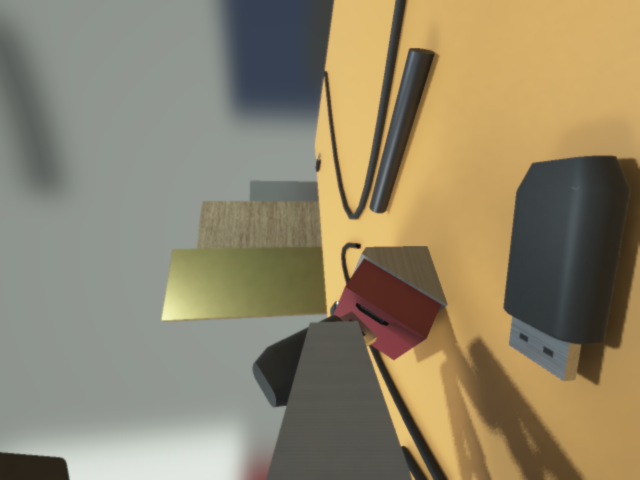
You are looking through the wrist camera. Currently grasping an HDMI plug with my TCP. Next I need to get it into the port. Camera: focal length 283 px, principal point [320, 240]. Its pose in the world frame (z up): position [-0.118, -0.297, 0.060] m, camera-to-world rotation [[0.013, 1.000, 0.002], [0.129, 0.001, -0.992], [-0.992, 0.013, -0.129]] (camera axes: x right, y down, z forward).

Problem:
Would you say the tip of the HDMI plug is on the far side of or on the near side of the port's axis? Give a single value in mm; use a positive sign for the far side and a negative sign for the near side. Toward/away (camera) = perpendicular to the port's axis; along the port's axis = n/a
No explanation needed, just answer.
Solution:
-0.7
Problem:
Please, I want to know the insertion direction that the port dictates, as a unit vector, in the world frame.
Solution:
[-0.65, -0.44, -0.62]
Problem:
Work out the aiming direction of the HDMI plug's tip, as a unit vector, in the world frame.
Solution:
[-0.19, -0.51, -0.84]
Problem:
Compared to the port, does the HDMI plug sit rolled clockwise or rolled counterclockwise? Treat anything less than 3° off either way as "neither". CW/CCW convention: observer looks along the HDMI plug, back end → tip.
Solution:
counterclockwise
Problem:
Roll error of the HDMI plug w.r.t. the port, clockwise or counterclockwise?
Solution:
counterclockwise
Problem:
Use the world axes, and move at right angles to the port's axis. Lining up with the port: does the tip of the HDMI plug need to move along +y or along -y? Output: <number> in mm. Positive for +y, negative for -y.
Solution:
-0.4
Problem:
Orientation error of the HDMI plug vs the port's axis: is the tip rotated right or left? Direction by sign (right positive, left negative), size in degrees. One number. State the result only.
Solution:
22
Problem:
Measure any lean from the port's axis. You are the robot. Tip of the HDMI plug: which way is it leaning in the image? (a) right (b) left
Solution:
a
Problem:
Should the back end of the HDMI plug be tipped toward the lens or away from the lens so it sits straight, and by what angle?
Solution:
Away from the lens, 21°
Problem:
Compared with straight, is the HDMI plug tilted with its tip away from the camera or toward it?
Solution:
It's tilted with its tip away from the camera.
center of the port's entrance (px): [371, 315]
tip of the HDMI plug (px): [362, 327]
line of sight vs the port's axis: 65°
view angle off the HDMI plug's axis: 51°
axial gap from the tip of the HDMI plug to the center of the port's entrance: 6.6 mm
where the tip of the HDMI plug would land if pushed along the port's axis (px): [370, 313]
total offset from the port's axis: 0.8 mm
